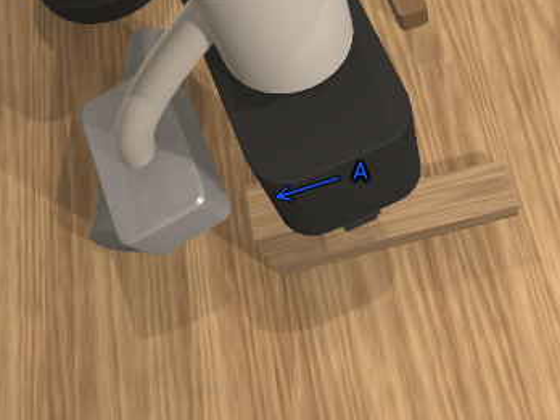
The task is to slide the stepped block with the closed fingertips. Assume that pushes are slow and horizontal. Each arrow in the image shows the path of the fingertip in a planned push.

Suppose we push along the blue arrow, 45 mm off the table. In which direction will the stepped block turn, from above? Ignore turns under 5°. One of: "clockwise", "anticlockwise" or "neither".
anticlockwise
